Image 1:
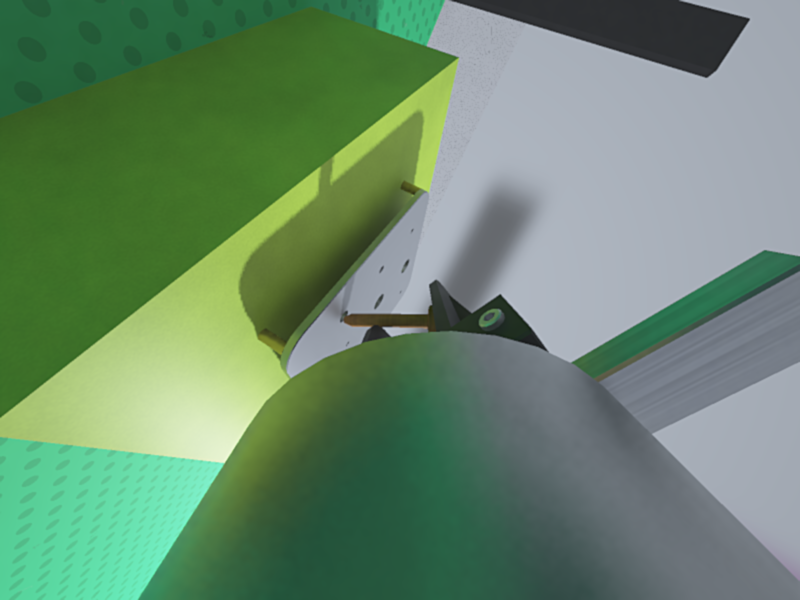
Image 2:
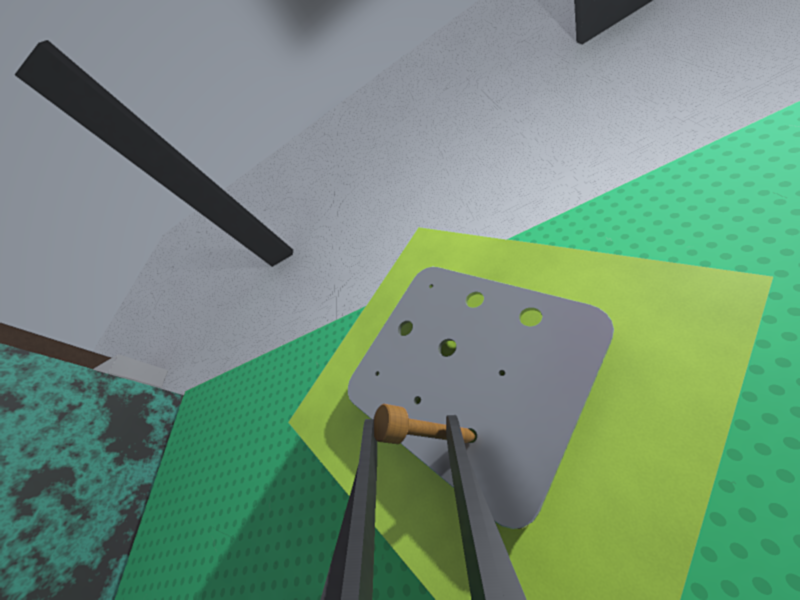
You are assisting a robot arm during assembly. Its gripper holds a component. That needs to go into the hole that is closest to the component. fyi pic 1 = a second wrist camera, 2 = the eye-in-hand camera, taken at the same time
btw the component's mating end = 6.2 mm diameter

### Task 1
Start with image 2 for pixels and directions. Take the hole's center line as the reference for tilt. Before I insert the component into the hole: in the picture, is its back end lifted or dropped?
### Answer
Dropped
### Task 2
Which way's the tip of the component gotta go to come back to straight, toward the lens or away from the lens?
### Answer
Away
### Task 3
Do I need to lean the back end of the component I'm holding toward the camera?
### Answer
Yes.
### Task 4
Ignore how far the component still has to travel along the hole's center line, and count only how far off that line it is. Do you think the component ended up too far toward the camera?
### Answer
Yes
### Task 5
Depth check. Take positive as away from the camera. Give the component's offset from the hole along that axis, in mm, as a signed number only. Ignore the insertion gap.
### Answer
-1
